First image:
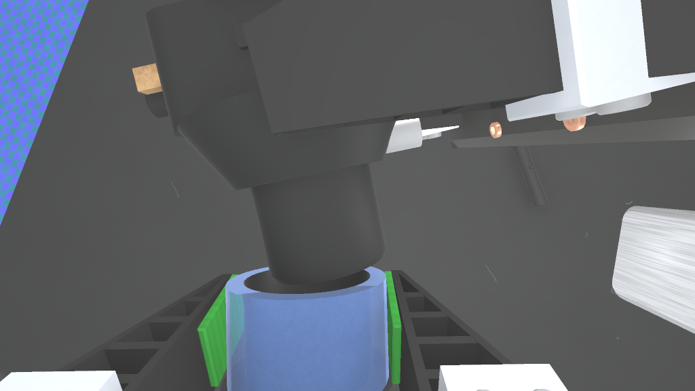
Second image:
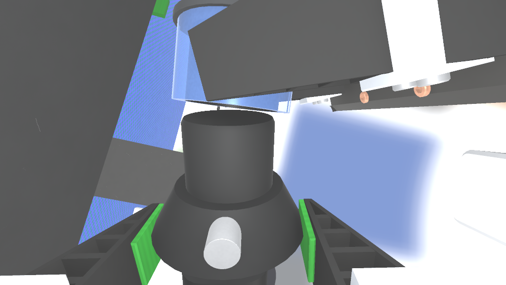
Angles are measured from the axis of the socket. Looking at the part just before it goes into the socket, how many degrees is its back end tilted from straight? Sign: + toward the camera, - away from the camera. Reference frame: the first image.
+5°

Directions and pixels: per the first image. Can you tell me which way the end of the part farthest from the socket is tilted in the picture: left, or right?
Left

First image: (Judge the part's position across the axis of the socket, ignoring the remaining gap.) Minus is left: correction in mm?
-5.7 mm

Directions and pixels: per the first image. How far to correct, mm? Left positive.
5.7 mm

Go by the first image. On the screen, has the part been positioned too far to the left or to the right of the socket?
It has been positioned too far to the right.
